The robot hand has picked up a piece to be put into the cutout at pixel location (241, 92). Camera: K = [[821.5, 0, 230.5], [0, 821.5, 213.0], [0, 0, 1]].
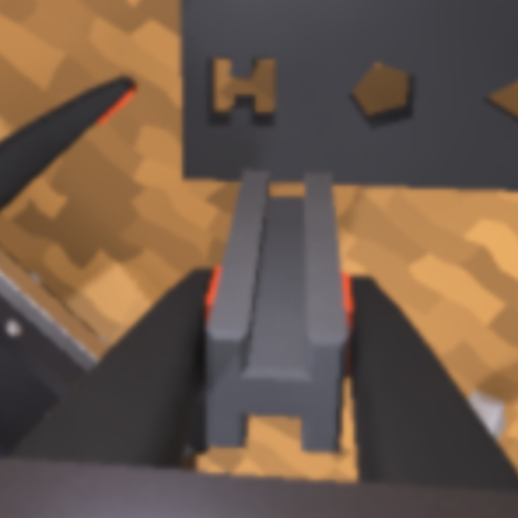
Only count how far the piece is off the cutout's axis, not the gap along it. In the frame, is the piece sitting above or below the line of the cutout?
Below

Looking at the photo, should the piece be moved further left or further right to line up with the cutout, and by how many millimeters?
Further left, 17.7 mm
